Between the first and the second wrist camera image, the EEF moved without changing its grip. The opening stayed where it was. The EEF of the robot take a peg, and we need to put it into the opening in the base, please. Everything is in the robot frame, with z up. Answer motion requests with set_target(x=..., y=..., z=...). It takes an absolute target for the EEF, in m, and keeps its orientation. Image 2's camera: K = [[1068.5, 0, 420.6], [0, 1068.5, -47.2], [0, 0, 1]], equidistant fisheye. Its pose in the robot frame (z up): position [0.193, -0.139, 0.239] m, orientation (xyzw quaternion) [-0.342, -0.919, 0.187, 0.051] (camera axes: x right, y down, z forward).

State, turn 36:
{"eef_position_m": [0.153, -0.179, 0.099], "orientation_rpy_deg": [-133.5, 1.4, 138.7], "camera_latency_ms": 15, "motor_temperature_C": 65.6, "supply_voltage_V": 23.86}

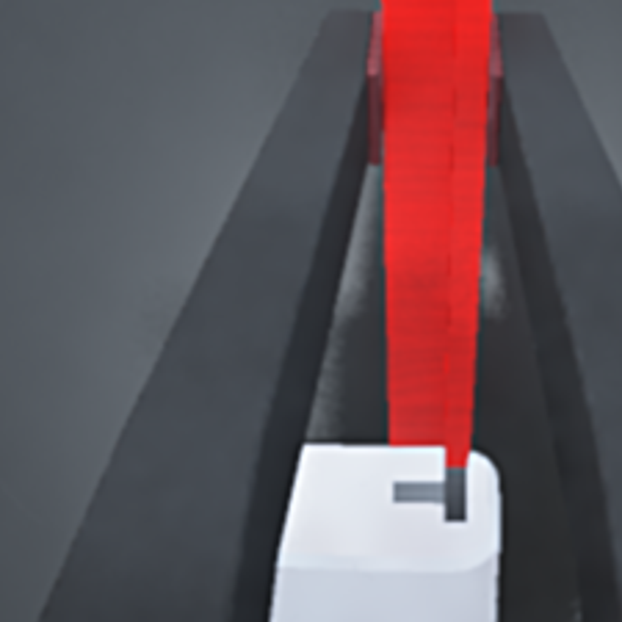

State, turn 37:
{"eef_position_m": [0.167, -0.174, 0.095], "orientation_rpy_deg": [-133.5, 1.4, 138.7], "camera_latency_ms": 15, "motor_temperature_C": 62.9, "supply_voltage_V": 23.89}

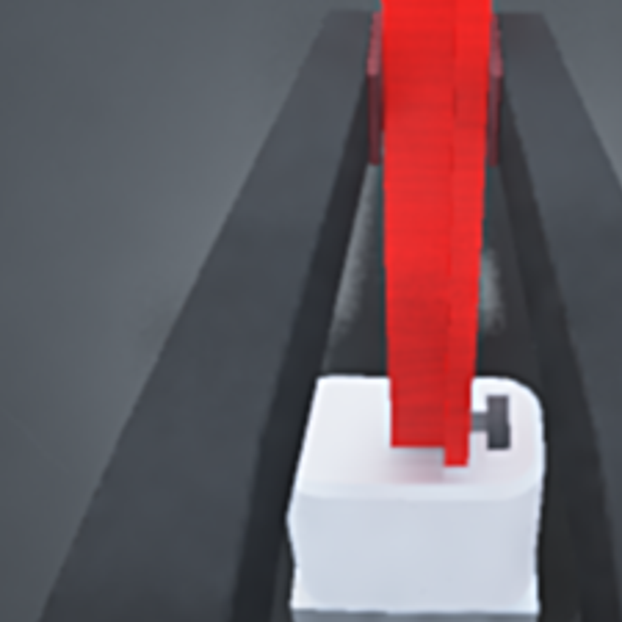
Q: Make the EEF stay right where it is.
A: set_target(x=0.167, y=-0.174, z=0.095)
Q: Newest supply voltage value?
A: 23.89 V
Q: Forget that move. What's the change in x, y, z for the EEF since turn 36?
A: [0.014, 0.005, -0.004]
